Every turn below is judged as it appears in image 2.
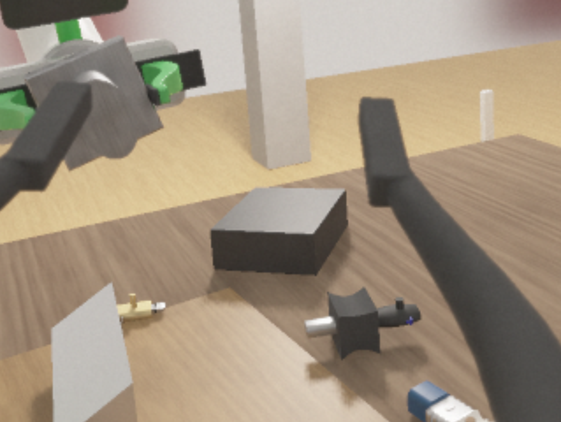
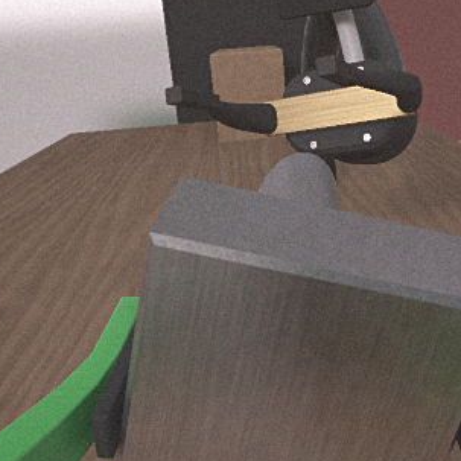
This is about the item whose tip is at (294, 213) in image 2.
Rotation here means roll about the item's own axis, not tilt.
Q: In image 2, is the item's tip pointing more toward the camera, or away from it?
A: Away

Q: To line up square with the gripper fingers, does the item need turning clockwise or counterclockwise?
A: Counterclockwise
